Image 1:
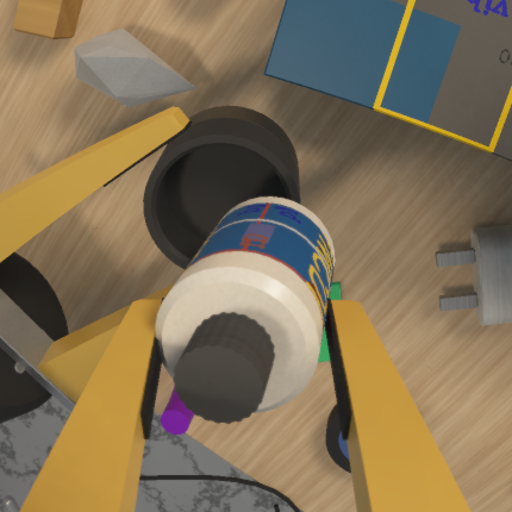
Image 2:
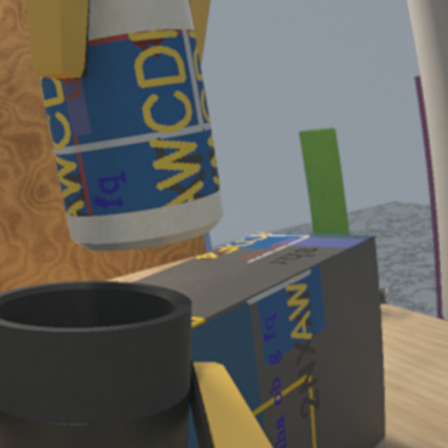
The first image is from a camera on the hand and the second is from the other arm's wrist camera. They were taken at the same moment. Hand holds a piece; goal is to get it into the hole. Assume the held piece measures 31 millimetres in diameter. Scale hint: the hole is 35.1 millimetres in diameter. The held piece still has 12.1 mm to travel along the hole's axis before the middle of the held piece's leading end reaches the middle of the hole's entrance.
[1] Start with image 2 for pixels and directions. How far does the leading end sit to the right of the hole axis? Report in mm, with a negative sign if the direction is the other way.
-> 13
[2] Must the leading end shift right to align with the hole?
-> no
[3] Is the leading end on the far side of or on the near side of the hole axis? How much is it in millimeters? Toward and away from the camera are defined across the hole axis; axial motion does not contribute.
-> 8 mm to the far side
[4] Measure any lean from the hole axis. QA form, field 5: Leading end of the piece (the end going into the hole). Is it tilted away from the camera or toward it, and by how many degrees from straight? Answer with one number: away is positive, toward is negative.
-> 3°
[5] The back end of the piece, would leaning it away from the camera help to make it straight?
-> Yes
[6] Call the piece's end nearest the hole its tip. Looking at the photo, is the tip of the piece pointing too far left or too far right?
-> It's pointing too far right.
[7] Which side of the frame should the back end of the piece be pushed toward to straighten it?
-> Right
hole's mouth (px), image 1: (221, 210)
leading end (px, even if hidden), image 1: (273, 254)
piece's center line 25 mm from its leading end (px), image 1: (255, 296)
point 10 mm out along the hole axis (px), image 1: (217, 226)
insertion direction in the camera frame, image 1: [0.05, -0.53, 0.84]
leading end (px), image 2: (148, 233)
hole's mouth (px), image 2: (84, 302)
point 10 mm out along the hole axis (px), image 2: (82, 250)
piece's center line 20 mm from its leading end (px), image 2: (131, 135)
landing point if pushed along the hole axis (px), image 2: (149, 292)
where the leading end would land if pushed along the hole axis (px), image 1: (273, 233)
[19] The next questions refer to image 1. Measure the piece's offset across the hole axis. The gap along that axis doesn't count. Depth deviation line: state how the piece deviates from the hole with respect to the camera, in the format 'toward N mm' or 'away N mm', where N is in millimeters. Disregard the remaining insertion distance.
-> away 5 mm
